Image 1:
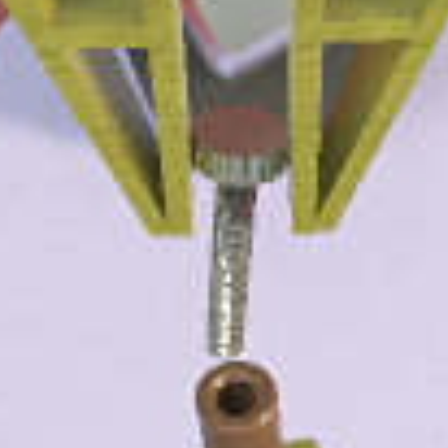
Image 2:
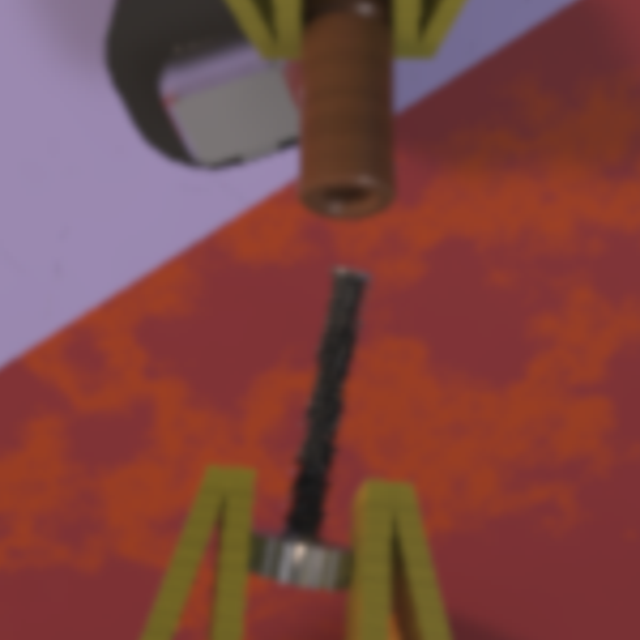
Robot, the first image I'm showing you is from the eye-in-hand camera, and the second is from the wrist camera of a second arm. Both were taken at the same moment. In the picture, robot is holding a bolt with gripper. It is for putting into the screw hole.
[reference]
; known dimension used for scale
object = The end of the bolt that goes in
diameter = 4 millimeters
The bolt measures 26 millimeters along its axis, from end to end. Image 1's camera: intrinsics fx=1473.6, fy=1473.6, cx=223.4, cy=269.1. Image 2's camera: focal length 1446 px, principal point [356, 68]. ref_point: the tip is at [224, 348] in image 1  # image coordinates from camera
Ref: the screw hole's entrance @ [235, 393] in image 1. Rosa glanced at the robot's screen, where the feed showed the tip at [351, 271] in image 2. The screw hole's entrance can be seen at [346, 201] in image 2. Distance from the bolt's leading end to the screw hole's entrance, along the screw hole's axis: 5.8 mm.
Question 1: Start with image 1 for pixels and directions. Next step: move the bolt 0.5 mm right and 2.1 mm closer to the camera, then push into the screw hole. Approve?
No. Tilt the bolt's rear end 10 deg left and 17 deg closer to the camera, pivoting on its tip. Then make that move, and push it straight in.
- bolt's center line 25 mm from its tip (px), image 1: [240, 140]
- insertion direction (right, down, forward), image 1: [0.08, 0.58, 0.81]
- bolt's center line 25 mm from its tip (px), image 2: [296, 564]
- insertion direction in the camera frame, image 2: [0.00, -0.87, 0.50]
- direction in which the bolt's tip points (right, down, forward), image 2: [0.19, -0.96, 0.22]
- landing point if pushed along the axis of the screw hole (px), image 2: [351, 211]
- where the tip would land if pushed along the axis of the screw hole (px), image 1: [228, 377]
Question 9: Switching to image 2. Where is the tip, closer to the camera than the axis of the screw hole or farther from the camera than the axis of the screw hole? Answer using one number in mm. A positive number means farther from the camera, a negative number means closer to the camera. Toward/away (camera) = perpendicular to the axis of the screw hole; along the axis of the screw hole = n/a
2.1
